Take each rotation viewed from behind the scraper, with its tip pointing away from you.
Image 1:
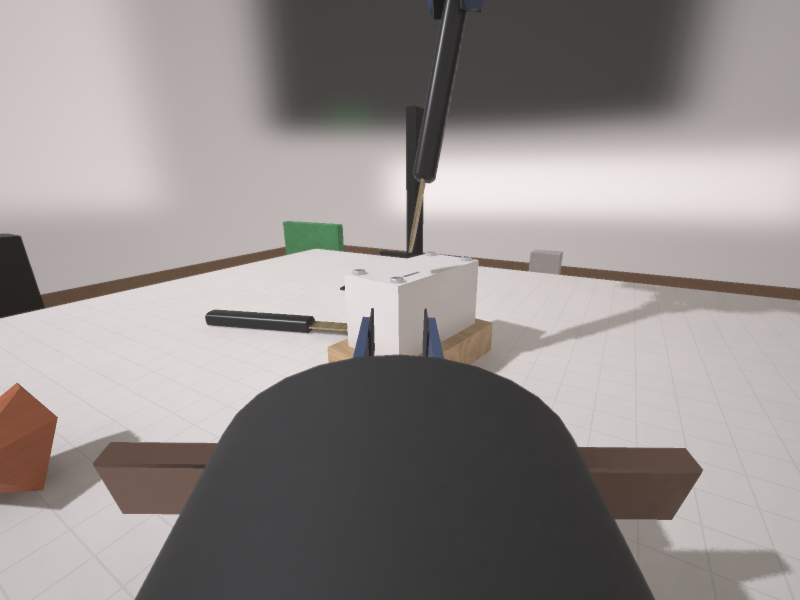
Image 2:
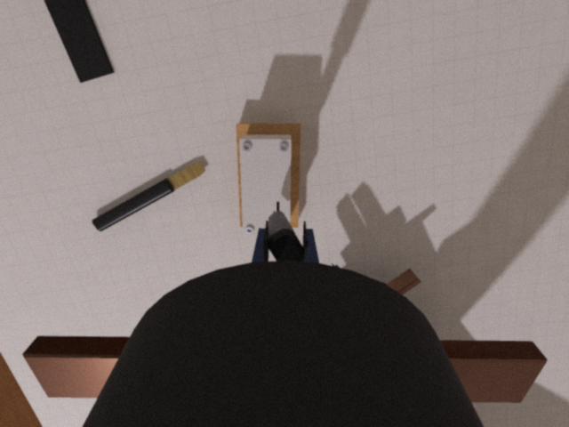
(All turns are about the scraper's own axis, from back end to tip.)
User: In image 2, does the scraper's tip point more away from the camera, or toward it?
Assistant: away
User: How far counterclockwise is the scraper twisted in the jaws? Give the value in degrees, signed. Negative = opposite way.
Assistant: 32.0
